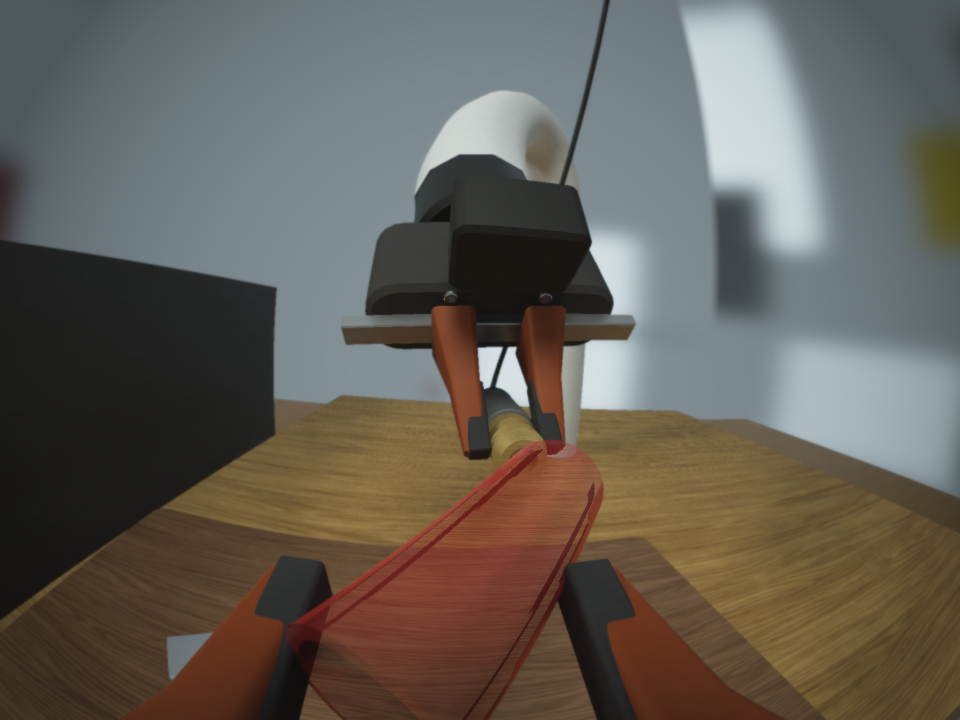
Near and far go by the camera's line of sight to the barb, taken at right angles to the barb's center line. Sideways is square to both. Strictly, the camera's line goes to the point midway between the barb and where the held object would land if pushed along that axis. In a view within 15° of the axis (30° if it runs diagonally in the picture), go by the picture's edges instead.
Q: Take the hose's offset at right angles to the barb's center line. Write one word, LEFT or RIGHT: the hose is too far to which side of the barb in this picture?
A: RIGHT

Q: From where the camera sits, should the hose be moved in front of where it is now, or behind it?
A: behind

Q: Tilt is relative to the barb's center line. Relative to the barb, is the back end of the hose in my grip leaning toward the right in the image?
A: No

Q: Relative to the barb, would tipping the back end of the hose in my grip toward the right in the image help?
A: Yes

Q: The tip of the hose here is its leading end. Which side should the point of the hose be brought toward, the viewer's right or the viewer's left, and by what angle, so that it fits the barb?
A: The viewer's left, 28°
